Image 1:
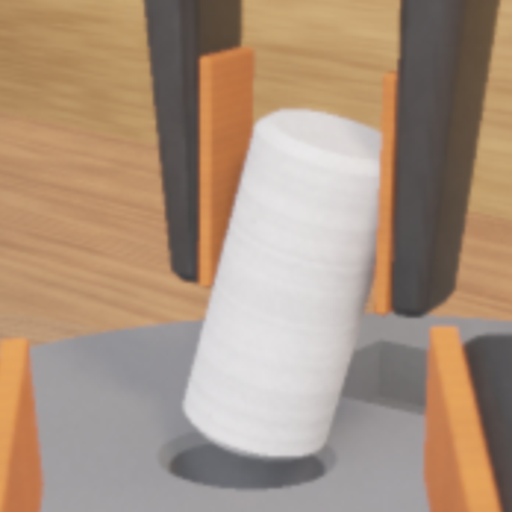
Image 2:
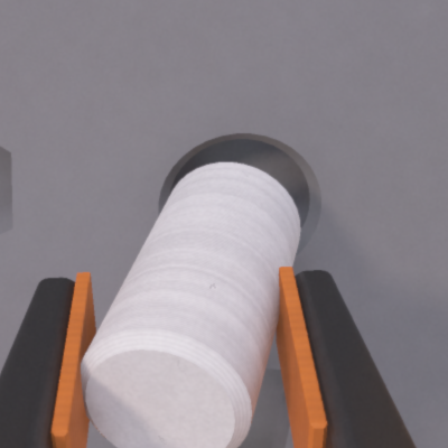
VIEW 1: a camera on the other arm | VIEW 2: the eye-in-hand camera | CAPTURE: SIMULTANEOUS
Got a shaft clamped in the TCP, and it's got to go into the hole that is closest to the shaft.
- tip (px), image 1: (252, 429)
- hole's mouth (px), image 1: (247, 456)
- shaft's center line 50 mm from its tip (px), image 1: (327, 162)
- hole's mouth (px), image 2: (239, 209)
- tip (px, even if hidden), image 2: (234, 219)
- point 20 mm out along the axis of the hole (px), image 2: (247, 264)
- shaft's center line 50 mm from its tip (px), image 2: (167, 389)
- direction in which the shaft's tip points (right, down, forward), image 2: [0.23, -0.57, 0.79]
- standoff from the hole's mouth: 5.6 mm
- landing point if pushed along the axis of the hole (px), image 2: (232, 205)
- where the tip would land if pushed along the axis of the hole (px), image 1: (251, 459)
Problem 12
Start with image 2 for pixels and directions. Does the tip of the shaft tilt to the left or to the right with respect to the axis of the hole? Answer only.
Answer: right
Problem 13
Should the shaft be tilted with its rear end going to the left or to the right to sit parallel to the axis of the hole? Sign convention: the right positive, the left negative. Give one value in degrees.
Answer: 15
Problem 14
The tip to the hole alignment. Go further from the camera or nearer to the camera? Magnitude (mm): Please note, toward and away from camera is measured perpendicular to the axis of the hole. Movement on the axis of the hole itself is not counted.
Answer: further, 1.1 mm
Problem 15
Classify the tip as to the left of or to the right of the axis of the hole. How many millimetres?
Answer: left, 1.3 mm
